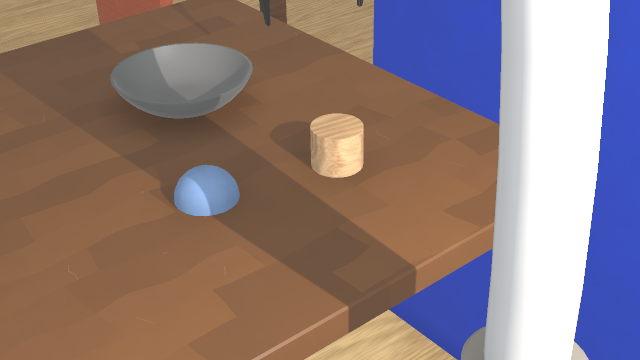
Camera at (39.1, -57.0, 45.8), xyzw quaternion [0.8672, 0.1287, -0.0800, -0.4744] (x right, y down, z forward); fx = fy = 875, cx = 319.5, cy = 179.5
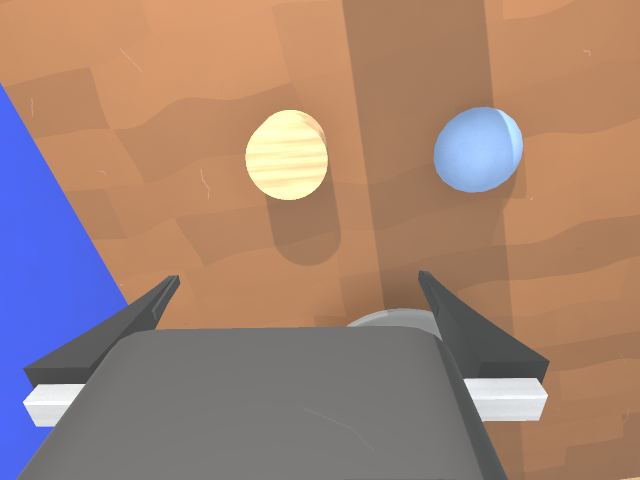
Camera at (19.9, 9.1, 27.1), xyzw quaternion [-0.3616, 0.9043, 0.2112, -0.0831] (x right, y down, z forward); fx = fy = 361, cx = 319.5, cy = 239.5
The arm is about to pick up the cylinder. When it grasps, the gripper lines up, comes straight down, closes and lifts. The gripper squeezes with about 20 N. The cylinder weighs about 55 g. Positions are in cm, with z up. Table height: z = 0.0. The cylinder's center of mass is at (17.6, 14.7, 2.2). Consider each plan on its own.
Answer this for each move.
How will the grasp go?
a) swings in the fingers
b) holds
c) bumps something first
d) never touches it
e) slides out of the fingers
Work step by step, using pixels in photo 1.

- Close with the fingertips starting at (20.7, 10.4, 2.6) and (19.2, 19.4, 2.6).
Open fingertips: (356, 167) and (365, 121)
Their height above the table: 2.6 cm
Way in: clear.
The fingers overlap it by 1.7 cm from their tips.
They meet a corner or a slope.
That's too steep for friction to hold.
Answer: e

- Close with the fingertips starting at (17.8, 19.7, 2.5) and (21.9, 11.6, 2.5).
Open fingertips: (352, 118) and (371, 163)
Their height above the table: 2.5 cm
Way in: clear.
The fingers overlap it by 1.8 cm from their tips.
They meet a corner or a slope.
That's too steep for friction to hold.
Answer: e

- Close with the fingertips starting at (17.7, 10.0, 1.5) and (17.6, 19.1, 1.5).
Open fingertips: (324, 174) and (349, 129)
Their height above the table: 1.5 cm
Way in: clear.
The fingers overlap it by 2.8 cm from their tips.
Width at the pads: 5.1 cm
Once gripped, the pads press on it head-on.
Weight: about 55 g
Center of mass: (337, 145), 0.2 cm horizontally from the middle of where it's gripped
The pads can hold that.
Answer: b

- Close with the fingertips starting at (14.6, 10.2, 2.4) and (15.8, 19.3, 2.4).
Open fingertips: (294, 160) and (332, 118)
Their height above the table: 2.4 cm
Way in: clear.
The fingers overlap it by 1.9 cm from their tips.
They meet a corner or a slope.
That's too steep for friction to hold.
Answer: e

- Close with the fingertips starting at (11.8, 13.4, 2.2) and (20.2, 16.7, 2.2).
Open fingertips: (277, 143) and (368, 138)
Their height above the table: 2.2 cm
Way in: clear.
The fingers overlap it by 2.1 cm from their tips.
Width at the pads: 4.7 cm
Once gripped, the pads press on it about 20° from head-on.
Weight: about 55 g
Center of mass: (337, 145), 1.0 cm horizontally from the middle of where it's gripped
The pads can hold that.
Answer: b
